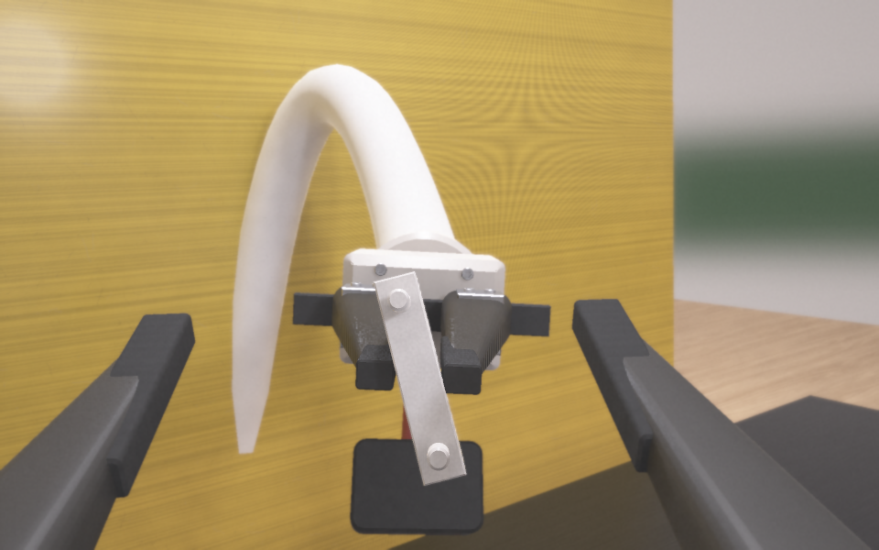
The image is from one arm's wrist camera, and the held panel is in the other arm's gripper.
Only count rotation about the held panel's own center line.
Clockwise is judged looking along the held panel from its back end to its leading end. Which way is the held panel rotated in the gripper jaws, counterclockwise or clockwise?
Clockwise
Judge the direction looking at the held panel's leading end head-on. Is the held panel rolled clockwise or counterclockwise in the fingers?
Counterclockwise
